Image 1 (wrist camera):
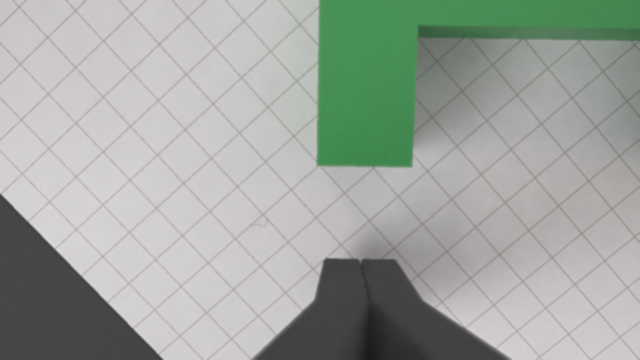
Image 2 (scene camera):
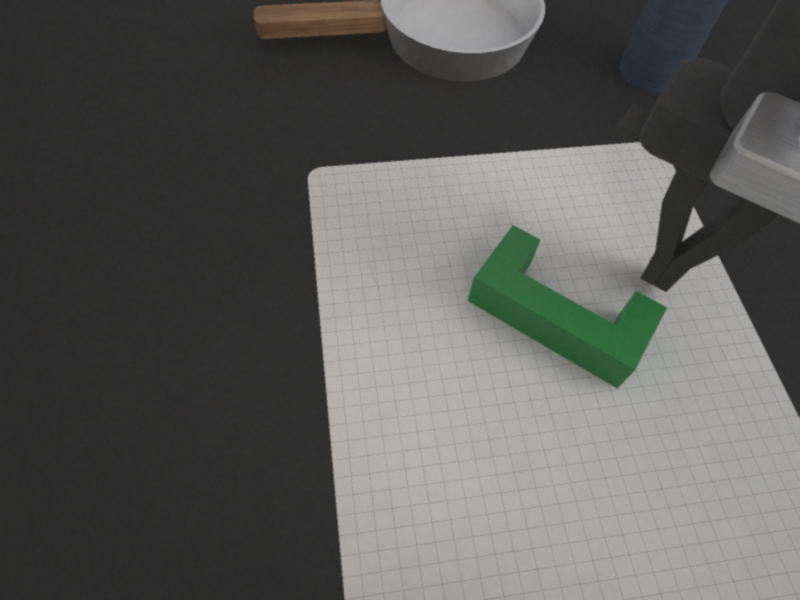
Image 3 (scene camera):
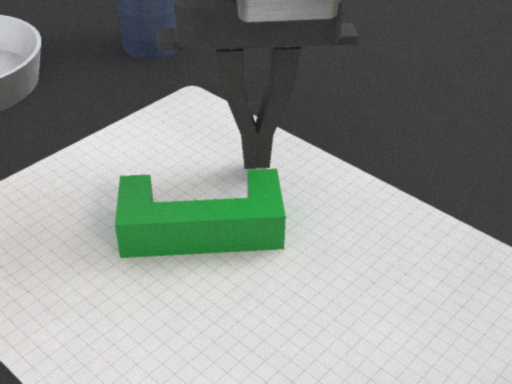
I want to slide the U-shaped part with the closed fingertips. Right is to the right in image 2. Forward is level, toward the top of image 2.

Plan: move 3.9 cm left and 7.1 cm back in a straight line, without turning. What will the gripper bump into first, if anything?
The U-shaped part
